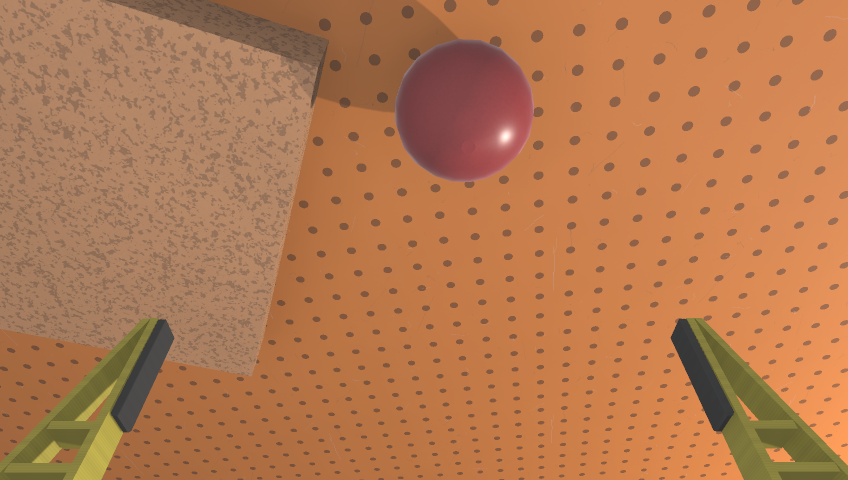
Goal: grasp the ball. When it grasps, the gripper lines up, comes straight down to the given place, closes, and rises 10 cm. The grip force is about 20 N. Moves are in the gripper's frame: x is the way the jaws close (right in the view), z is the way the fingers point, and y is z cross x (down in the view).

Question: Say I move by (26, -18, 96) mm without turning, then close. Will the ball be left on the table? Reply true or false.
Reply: true

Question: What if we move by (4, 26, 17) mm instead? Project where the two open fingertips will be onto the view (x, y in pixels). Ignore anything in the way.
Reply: (237, 345) and (636, 345)

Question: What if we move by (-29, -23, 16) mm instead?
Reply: (28, 195) and (542, 195)

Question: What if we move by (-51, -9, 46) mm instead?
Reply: (34, 175) and (432, 175)

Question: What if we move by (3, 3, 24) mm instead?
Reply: (223, 261) and (648, 260)

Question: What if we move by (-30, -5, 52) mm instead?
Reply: (128, 175) and (506, 175)

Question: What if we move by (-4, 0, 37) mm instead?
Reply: (207, 221) and (607, 221)
